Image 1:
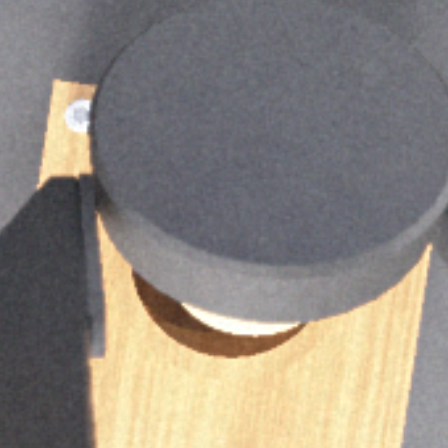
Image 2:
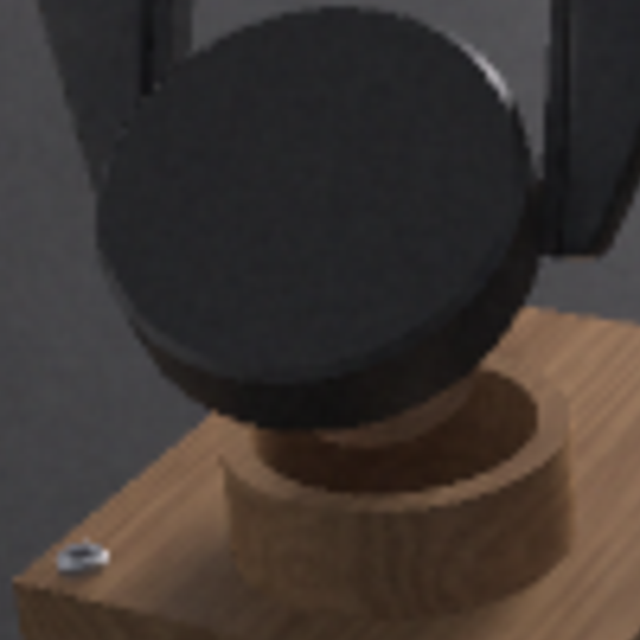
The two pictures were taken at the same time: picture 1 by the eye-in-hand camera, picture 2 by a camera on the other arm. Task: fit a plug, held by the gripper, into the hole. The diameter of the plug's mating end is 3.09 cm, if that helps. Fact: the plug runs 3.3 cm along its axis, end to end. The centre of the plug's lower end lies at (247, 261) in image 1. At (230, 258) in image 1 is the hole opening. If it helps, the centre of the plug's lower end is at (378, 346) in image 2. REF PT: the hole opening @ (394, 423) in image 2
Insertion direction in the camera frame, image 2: [0.10, 0.90, 0.43]
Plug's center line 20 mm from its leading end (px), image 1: (260, 181)
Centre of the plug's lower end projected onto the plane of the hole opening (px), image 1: (237, 258)
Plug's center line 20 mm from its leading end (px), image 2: (335, 250)
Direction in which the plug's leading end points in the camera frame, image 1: [0.10, 0.57, 0.81]

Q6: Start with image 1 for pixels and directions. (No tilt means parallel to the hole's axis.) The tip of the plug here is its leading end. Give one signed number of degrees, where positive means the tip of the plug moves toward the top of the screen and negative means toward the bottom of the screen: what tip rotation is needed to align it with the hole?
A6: 34
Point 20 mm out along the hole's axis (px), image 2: (379, 255)
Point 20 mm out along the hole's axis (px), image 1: (252, 265)
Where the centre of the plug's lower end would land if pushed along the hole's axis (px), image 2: (384, 422)

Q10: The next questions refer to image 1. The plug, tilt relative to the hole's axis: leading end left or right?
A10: Right

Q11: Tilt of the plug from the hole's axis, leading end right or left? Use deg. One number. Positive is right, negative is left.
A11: 3

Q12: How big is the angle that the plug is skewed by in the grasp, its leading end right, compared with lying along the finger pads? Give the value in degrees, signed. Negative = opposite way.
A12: 5

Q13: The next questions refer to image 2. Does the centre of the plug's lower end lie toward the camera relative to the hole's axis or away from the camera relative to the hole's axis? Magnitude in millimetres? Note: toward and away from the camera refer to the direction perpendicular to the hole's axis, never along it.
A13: 0 mm
